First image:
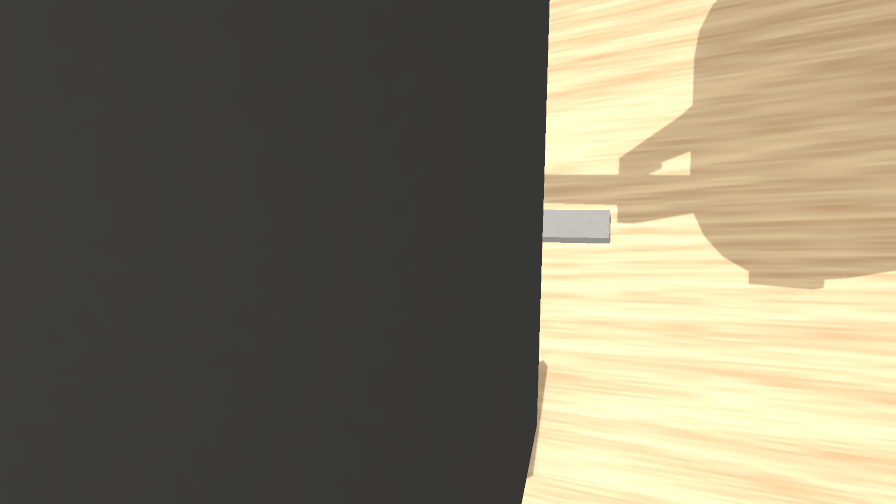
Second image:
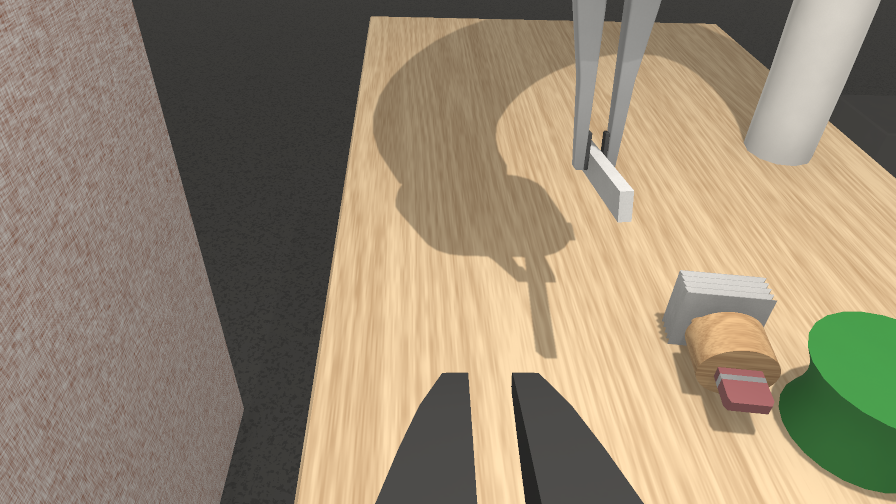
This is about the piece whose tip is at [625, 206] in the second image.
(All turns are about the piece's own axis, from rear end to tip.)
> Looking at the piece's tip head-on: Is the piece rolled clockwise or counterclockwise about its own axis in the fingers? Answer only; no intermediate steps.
counterclockwise

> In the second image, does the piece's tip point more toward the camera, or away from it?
toward
